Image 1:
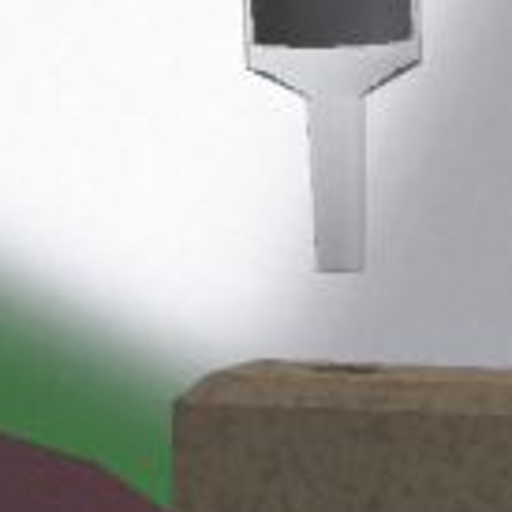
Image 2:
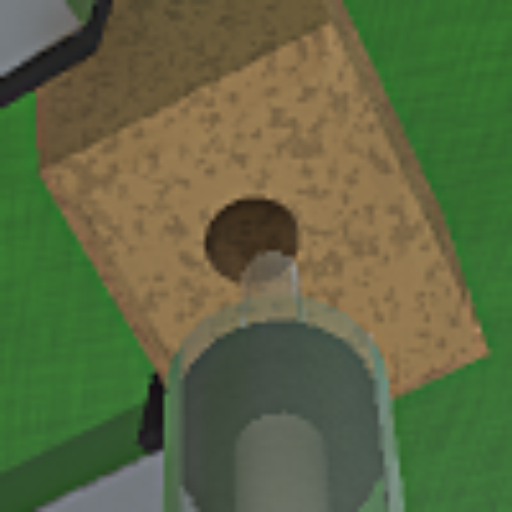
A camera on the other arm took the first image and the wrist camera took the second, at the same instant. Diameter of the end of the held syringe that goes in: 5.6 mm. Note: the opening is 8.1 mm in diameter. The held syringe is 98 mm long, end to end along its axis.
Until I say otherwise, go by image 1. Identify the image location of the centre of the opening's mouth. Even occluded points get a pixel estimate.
(345, 369)

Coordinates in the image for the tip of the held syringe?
(340, 272)

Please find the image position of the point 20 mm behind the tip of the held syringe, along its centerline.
(333, 60)

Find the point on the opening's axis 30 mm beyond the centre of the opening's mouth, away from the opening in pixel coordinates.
(355, 50)

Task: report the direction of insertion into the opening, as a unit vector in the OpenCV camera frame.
[-0.03, 1.00, -0.01]

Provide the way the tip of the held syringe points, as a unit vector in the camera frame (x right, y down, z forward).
[0.03, 1.00, 0.04]

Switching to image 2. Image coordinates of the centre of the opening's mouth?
(252, 241)

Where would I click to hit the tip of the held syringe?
(271, 276)

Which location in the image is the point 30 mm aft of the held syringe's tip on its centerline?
(280, 469)

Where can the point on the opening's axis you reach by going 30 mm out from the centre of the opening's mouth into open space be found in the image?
(288, 427)

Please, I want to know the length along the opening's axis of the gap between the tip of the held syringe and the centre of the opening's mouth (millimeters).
9 mm

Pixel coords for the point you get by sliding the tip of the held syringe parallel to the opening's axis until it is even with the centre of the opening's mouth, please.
(260, 225)

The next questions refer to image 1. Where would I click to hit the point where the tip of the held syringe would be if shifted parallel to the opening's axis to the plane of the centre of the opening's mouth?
(337, 368)

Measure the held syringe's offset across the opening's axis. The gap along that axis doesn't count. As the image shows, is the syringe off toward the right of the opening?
No

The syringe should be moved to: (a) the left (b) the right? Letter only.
b

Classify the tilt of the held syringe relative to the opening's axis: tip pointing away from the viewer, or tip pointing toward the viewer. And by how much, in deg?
Away, 2.8°

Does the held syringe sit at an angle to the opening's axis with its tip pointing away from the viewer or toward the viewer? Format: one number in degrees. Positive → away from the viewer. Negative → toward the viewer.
2.8

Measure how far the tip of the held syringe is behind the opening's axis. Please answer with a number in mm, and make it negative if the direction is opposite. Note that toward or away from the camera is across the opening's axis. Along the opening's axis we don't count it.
1

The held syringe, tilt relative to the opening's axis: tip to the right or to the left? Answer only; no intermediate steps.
Right

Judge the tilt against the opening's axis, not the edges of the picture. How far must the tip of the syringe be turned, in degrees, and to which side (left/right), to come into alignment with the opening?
3.5 degrees, left

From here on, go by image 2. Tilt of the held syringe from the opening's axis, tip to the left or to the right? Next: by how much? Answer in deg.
Right, 4.0°

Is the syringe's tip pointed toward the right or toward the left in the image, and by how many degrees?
Toward the right, 4.0°

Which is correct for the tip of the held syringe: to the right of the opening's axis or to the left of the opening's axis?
Right

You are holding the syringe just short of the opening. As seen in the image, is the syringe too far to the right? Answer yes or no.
Yes
